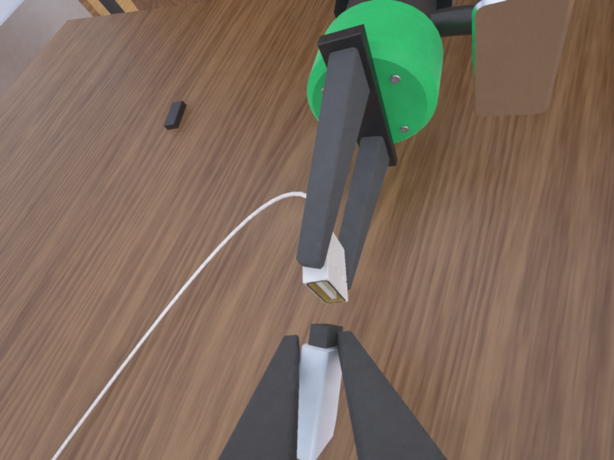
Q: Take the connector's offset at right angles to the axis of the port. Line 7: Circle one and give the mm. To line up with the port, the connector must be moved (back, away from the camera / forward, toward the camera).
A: Forward, toward the camera, 6.0 mm
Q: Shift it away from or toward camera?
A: Toward
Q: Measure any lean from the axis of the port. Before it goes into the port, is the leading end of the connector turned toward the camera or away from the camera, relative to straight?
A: toward
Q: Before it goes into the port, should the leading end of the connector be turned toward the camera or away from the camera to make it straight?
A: away
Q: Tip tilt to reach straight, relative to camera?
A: 18° away from the camera.
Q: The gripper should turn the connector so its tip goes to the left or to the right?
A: So the tip goes to the left.
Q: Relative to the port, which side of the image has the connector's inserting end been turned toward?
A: Right
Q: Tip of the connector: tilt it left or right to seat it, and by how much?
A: Left by 11°
